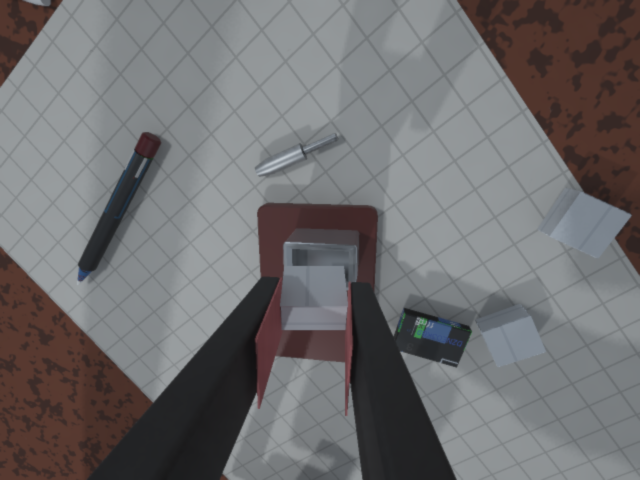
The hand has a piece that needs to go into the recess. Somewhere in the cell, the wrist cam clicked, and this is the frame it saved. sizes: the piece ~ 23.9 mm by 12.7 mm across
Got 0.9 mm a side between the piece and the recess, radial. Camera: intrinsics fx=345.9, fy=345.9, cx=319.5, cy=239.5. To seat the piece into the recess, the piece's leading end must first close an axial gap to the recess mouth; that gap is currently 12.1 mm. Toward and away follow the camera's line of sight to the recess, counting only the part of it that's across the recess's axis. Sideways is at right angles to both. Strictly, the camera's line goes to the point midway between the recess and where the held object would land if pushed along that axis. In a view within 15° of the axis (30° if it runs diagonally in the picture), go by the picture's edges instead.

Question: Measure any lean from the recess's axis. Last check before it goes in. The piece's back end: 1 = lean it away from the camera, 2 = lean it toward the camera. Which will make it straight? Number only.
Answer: 2

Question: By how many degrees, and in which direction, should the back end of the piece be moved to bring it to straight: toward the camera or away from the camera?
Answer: 15°, toward the camera
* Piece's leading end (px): [314, 277]
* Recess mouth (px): [319, 266]
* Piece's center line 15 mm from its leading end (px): [314, 303]
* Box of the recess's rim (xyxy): [290, 250, 348, 283]
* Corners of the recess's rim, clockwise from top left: [290, 250], [348, 252], [348, 283], [291, 280]
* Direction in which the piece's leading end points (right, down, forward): [-0.01, -0.58, 0.82]
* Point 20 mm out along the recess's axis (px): [312, 285]
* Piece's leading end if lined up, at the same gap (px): [315, 277]
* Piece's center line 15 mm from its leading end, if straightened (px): [307, 292]
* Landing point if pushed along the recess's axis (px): [318, 266]
